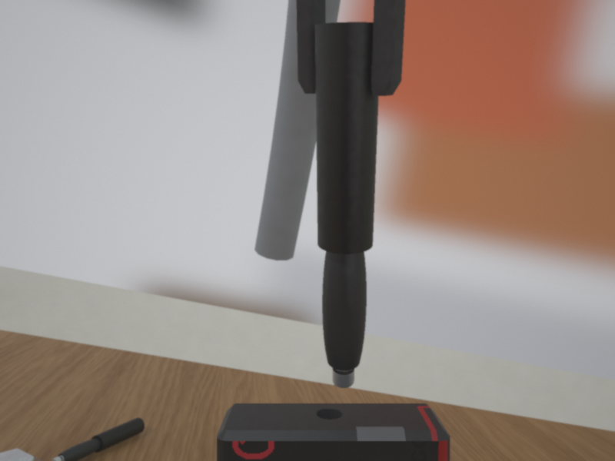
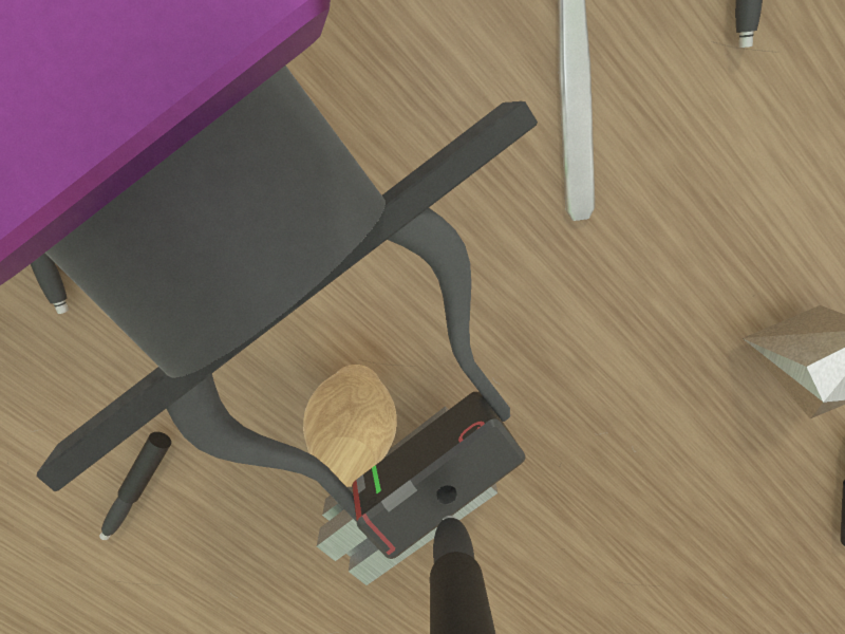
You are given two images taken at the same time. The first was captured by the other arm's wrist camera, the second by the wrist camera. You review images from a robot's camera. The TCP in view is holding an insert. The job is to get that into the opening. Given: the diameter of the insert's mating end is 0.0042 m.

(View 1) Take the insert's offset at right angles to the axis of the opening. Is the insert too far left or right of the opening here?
right

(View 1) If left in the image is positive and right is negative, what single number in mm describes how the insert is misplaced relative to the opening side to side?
-2.6 mm

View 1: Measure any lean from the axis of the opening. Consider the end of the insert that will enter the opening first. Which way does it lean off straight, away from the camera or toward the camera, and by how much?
Away from the camera, 18°

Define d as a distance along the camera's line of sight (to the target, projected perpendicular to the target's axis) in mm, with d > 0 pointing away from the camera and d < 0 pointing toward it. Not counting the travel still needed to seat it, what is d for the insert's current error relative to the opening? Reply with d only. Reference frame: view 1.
3.7

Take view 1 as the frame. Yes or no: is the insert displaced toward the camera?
No

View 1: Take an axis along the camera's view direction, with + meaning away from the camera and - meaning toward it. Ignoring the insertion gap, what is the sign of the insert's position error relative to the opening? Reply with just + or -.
+
